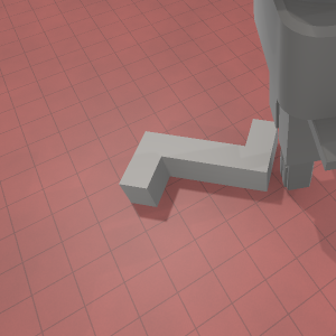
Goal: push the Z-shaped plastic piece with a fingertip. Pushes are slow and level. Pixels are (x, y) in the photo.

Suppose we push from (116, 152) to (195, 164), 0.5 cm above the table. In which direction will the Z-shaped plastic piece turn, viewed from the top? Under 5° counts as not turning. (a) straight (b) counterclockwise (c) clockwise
a

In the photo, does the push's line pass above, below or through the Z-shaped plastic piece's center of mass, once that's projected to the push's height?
Through it

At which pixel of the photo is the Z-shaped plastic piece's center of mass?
(206, 161)

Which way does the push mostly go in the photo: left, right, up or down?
right
